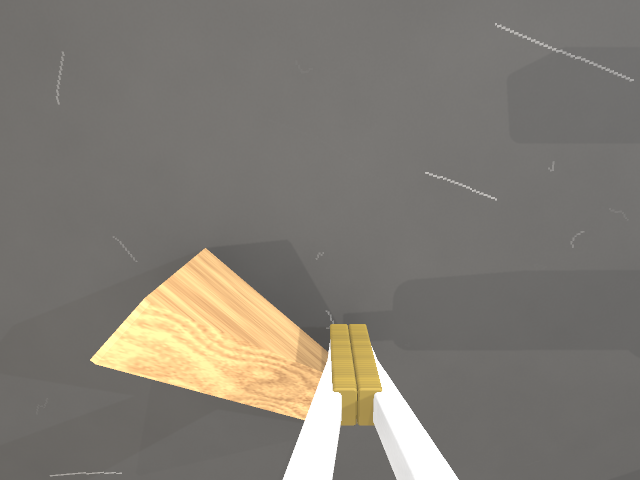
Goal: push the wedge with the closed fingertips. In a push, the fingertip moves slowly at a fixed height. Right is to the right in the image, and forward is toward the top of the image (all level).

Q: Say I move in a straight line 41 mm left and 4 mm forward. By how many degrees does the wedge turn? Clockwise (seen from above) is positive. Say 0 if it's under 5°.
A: 23
